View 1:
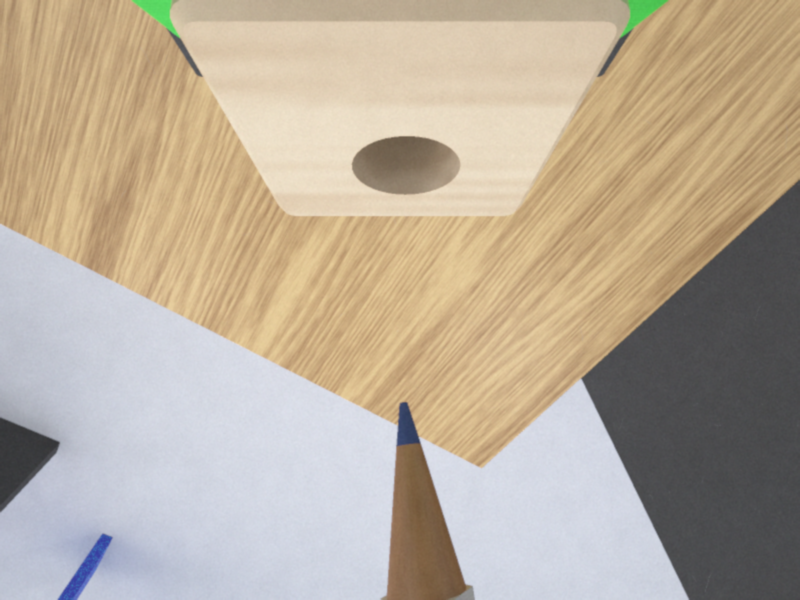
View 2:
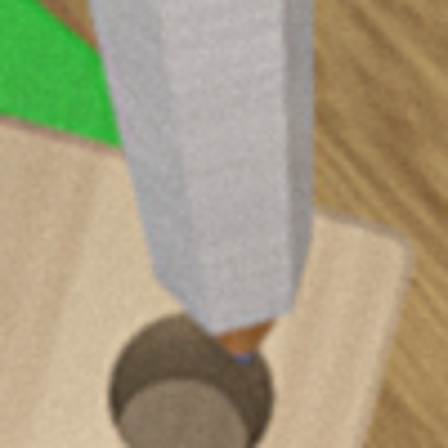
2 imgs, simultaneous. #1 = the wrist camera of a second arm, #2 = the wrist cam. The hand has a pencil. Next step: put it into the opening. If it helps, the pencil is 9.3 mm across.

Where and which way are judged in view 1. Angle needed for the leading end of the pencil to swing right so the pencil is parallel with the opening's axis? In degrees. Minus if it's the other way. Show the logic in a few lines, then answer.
Leading end at (403, 402)
10 mm back along its center line: (415, 498)
If it were straight, that would be at (403, 497)
The difference has a component of 11.3 px right
At about 9.35 px/mm, that's 11.3 / 9.35 = 1.2 mm
Its tail end leans asin(1.2 / 10) = 7° that way, so its leading end points left
So: 7
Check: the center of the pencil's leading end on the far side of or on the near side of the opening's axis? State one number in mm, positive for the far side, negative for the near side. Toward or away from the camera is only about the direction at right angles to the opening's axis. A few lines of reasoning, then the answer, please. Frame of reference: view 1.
Leading end at (403, 402), opening at (405, 168)
Gap along the axis ≈ 28.0 mm
Pushed straight in, it lands at (403, 180)
Its miss has a component of 12.1 px to the far side
Scale that way ≈ 4.14 px/mm
Offset = 12.1 / 4.14 = 2.9 mm
So: 2.9
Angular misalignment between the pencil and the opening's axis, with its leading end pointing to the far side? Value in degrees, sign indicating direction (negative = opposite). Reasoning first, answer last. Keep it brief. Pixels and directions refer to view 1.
If it were straight, the pencil would be seen about 89° from end-on
It's seen about 82° from end-on
Its tail end leans 89 - 82 = 7° to the near side, so its leading end points to the far side
So: 7
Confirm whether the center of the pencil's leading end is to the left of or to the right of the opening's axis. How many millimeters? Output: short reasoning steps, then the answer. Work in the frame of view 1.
Leading end at (403, 402), opening at (405, 168)
Gap along the axis ≈ 28.0 mm
Pushed straight in, it lands at (403, 180)
Its miss has a component of 2.9 px left
Scale that way ≈ 7.9 px/mm
Offset = 2.9 / 7.9 = 0.4 mm
So: 0.4 mm left
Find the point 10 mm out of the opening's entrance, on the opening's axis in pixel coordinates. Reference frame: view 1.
(406, 244)
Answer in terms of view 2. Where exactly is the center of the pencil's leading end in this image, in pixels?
(245, 356)
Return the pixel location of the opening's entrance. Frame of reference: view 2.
(191, 395)
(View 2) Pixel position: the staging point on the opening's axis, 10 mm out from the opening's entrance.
(195, 378)
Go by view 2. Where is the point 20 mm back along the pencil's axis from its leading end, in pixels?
(233, 248)
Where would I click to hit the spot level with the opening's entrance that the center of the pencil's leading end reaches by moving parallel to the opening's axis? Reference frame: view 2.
(225, 410)
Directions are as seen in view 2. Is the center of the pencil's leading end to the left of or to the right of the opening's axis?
Right
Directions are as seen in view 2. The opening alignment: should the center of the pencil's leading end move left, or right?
Left
